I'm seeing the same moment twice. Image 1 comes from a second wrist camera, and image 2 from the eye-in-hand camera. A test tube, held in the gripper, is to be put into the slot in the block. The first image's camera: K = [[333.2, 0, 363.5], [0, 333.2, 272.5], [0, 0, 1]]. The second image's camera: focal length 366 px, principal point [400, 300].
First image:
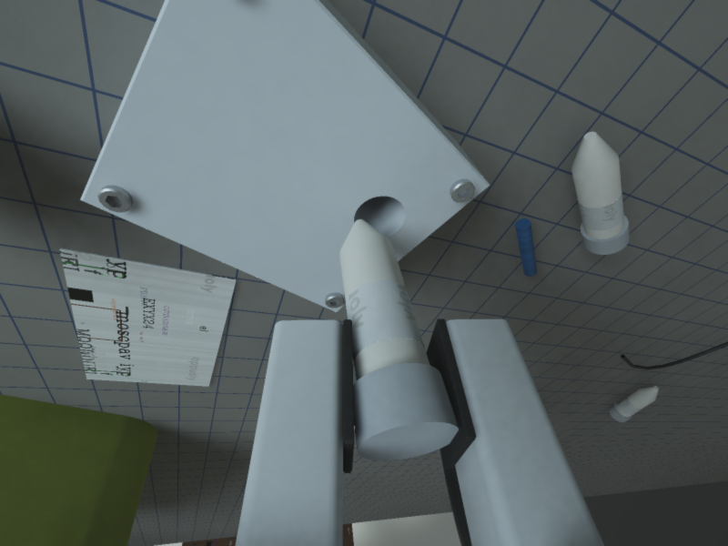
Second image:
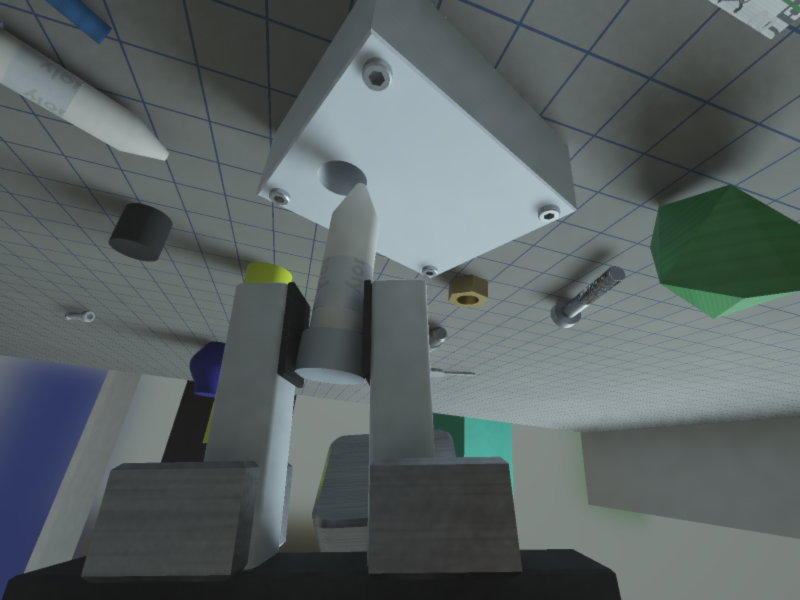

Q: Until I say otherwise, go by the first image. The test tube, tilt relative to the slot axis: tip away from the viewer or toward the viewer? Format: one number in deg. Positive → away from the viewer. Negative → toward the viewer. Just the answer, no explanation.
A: 0.0

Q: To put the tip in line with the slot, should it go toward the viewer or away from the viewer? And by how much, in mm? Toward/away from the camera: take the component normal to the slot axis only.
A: 1.6 mm away

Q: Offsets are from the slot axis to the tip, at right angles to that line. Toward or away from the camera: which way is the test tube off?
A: Toward the camera

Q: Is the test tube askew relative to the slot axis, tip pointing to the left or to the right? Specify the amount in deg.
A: 0.0°

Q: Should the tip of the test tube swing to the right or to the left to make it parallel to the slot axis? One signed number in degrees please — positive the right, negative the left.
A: 0.0

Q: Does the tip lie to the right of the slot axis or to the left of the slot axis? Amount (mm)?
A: 5.2 mm left
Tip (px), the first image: [360, 224]
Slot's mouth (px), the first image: [379, 218]
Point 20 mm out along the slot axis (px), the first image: [396, 273]
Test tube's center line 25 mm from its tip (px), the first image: [376, 300]
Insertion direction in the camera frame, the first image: [-0.14, -0.71, 0.69]
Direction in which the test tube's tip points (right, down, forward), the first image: [-0.14, -0.71, 0.69]
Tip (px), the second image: [361, 187]
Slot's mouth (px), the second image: [342, 179]
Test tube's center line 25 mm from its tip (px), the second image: [347, 267]
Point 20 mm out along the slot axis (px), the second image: [330, 240]
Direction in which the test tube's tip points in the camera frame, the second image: [0.09, -0.91, 0.41]
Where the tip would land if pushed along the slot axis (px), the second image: [362, 180]
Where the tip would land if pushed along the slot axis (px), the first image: [358, 219]
